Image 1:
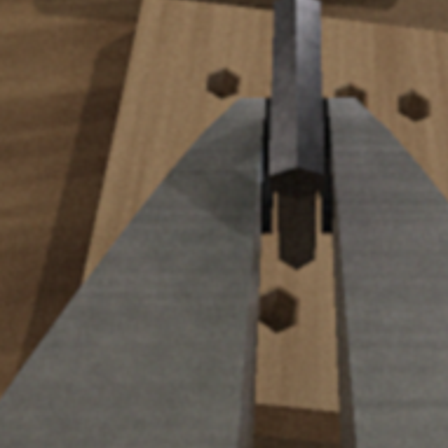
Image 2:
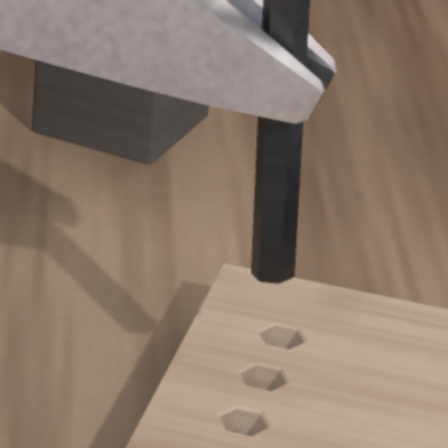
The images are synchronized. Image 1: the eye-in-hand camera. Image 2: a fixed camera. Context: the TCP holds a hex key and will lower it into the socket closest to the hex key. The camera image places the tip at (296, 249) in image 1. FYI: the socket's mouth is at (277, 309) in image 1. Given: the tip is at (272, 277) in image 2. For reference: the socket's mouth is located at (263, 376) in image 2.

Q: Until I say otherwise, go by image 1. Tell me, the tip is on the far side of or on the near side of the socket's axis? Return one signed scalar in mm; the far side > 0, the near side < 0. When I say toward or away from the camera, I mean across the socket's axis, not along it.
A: 0
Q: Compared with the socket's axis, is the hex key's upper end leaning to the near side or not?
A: Yes
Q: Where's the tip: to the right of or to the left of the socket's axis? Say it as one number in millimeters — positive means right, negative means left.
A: 1
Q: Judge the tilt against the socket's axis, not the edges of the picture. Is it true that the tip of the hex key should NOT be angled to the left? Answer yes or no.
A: no
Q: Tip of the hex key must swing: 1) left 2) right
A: 1
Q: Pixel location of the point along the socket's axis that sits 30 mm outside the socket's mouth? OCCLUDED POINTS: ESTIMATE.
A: (313, 163)
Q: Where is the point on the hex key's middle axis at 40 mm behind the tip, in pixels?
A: (296, 50)
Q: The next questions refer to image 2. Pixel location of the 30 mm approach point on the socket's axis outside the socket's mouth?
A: (295, 155)
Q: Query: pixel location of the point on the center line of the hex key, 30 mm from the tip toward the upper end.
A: (285, 23)
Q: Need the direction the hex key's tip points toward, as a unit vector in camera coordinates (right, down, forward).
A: [0.03, 0.90, 0.43]
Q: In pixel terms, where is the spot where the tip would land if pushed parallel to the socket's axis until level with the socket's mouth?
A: (258, 377)
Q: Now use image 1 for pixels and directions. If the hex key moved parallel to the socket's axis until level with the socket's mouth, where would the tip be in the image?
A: (280, 314)
